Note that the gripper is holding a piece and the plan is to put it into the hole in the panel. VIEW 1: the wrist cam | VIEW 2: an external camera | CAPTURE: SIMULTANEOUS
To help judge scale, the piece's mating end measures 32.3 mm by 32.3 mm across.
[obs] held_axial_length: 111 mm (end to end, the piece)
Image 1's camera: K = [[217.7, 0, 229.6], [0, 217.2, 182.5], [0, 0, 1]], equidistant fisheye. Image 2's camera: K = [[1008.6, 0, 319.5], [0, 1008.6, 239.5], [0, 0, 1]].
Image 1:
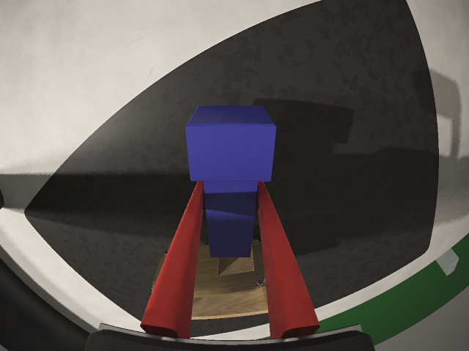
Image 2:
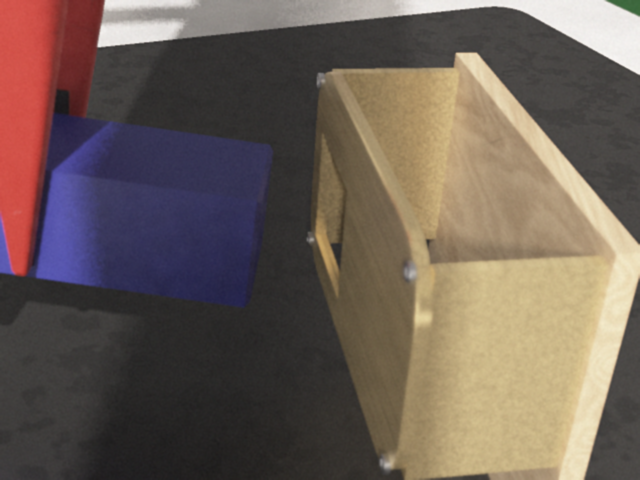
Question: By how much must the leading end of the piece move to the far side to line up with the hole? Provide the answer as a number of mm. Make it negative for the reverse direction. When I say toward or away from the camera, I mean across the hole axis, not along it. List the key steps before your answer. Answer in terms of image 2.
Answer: Image 2: leading end at [261, 225], hole at [330, 214]
Image 1: leading end at [230, 243], hole at [235, 259]
Let g be the gap along the axis, d the offset away from image 2's camera, and s the offset downward in image 2
s ≈ 2.2 mm
In image 2 it looks 18.4 mm out along the axis: 0.98 g + 0.2 d = 18.4
In image 1 it looks 0.6 mm across the axis (right is positive): 0.96 d - 0.29 s = 0.6
Solving: g = 18.5 mm, d = 1.3 mm
Answer: -1.3

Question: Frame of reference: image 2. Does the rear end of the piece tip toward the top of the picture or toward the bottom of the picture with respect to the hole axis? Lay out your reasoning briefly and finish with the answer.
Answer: Leading end at [261, 225]
50 mm back along its center line: [76, 198]
If it were straight, that would be at [70, 232]
The difference has a component of 34.7 px toward the top of the picture
At about 3.8 px/mm, that's 34.7 / 3.8 = 9.1 mm
Its rear end leans asin(9.1 / 50) = 10° that way, so its leading end points toward the bottom of the picture
Answer: Up

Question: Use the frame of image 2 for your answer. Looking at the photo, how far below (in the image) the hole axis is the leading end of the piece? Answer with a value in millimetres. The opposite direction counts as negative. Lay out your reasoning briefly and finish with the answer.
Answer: Leading end at [261, 225], hole at [330, 214]
Gap along the axis ≈ 18.5 mm
Pushed straight in, it lands at [329, 222]
Its miss has a component of 8.0 px toward the bottom of the picture
Scale that way ≈ 3.68 px/mm
Offset = 8.0 / 3.68 = 2.2 mm
Answer: 2.2

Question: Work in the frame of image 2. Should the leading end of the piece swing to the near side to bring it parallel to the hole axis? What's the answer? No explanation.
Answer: No
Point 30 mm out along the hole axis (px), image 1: [227, 236]
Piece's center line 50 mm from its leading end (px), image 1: [230, 197]
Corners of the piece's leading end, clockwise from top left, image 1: [214, 231], [246, 231], [248, 257], [211, 256]
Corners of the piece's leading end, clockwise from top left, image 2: [273, 151], [261, 243], [249, 301], [261, 203]
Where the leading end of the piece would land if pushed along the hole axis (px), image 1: [235, 257]
